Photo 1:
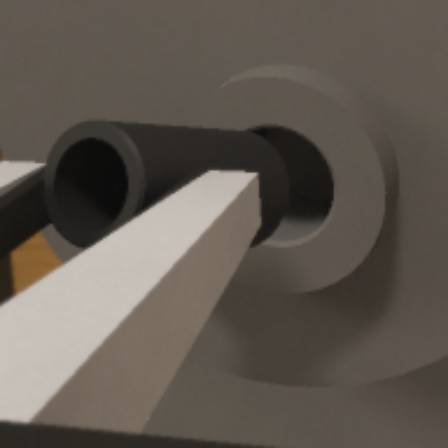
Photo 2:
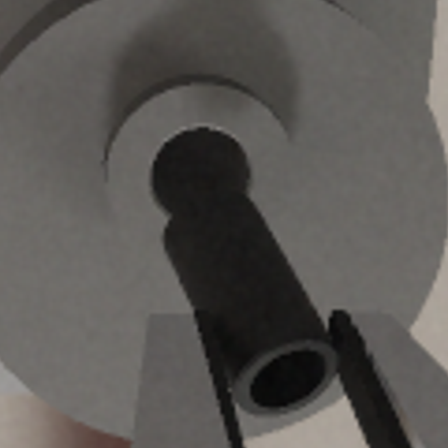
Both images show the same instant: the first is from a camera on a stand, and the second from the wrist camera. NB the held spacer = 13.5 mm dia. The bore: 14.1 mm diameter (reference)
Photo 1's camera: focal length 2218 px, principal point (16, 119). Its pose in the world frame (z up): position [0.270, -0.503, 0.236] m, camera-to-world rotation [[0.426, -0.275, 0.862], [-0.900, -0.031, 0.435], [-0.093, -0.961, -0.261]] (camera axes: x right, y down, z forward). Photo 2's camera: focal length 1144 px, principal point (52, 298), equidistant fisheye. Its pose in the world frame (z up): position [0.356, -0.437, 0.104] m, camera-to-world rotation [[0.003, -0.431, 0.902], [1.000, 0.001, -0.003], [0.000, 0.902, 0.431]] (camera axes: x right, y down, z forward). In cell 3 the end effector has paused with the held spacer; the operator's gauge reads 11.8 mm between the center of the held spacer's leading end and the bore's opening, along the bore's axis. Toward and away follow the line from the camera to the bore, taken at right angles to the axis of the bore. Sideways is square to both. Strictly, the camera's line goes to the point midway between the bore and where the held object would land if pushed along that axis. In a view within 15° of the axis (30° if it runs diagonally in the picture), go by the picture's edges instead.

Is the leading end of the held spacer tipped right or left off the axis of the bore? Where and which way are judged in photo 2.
Left
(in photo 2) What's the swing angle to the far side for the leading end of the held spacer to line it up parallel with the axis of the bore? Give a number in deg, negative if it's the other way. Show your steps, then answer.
If it were straight, the held spacer would be seen about 23° from end-on
It's seen about 45° from end-on
Its back end leans 45 - 23 = 22° to the far side, so its leading end points to the near side
Answer: 22
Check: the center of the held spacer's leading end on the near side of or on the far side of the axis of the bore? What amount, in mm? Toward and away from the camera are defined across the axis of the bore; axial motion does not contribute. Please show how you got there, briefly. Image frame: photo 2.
Photo 2: leading end at (211, 229), bore at (201, 176)
Photo 1: leading end at (238, 190), bore at (275, 186)
Let g be the gap along the axis, d the offset away from photo 2's camera, and s the offset to the right in photo 2
s ≈ -1.2 mm
In photo 2 it looks 7.1 mm out along the axis: 0.36 g + 0.93 d + 0.01 s = 7.1
In photo 1 it looks 3.4 mm out along the axis: 0.45 g - 0.31 d + 0.84 s = 3.4
Solving: g = 11.9 mm, d = 3.0 mm
Answer: 3.0 mm to the far side
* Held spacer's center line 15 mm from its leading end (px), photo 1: (161, 187)
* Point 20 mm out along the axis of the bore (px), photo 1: (215, 240)
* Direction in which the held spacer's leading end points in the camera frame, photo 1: [0.64, 0.04, 0.77]
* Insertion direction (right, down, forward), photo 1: [0.43, -0.28, 0.86]
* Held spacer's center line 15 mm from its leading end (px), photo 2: (251, 306)
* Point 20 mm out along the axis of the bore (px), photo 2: (220, 229)
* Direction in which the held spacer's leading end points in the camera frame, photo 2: [-0.23, -0.67, 0.70]
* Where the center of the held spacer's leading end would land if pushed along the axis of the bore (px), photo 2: (200, 198)
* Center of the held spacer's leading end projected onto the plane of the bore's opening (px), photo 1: (273, 159)
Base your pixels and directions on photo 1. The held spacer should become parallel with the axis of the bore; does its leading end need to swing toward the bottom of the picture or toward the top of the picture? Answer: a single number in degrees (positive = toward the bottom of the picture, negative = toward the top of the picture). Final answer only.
-16
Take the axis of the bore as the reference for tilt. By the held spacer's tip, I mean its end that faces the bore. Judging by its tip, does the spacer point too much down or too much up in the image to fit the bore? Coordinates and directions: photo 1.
down
